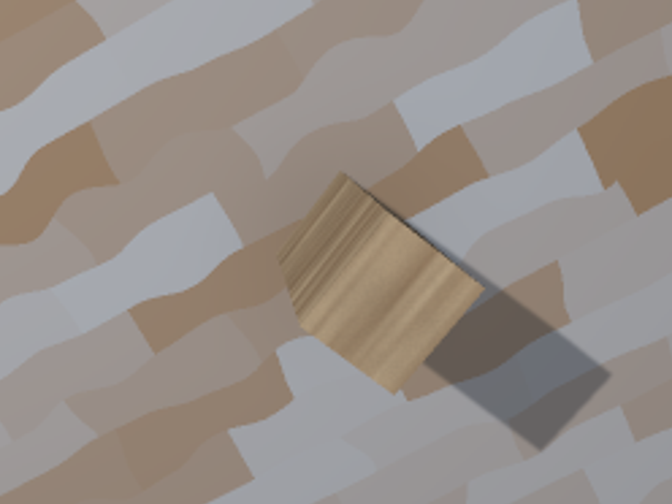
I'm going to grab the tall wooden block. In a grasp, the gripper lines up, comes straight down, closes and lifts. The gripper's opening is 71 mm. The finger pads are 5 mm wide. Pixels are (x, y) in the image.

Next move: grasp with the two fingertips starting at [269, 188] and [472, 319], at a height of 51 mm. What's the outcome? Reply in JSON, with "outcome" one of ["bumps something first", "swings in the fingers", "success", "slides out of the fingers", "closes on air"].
{"outcome": "success"}
